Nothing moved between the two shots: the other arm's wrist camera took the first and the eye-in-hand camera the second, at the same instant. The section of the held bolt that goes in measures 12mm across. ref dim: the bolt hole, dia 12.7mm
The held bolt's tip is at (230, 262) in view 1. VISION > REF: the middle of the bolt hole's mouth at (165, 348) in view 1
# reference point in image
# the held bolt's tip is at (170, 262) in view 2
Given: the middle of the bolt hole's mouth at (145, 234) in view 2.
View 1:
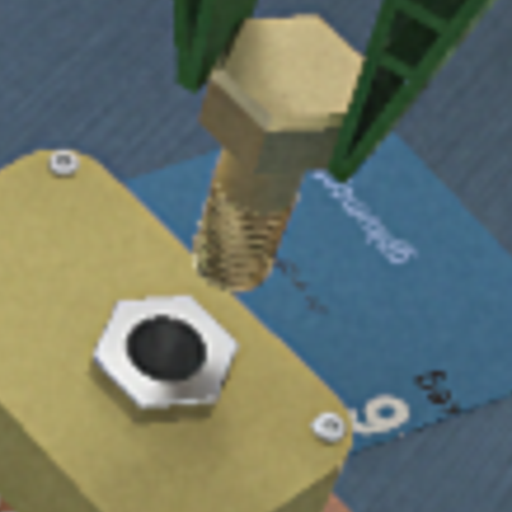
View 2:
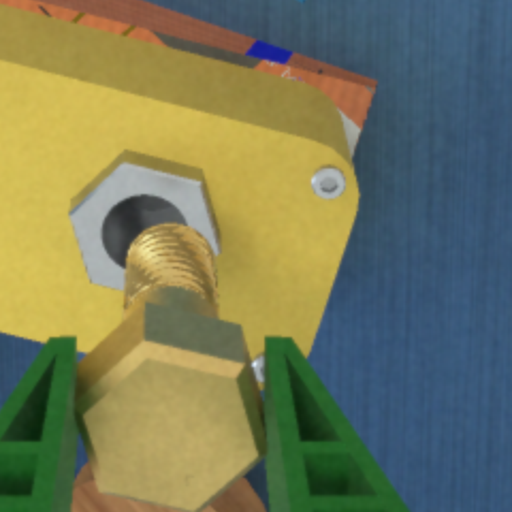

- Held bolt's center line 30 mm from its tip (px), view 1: (277, 118)
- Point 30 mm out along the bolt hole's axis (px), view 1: (196, 221)
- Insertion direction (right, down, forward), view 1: [-0.04, 0.48, 0.88]
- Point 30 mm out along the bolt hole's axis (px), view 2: (134, 343)
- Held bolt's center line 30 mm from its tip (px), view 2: (170, 386)
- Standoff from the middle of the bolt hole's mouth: 19.0 mm
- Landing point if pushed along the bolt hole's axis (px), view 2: (174, 199)
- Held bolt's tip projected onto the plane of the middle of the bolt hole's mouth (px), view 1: (209, 340)
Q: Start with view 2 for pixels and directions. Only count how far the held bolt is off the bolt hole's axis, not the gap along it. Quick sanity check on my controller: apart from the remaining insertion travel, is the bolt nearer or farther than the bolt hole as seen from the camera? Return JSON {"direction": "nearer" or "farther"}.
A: {"direction": "nearer"}
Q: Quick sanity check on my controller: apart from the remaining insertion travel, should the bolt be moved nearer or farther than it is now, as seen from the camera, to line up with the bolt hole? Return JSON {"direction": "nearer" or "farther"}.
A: {"direction": "farther"}
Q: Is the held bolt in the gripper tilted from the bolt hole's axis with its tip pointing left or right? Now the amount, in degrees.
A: Left, 1°
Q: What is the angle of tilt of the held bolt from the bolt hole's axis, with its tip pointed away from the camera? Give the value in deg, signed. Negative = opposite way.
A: 1
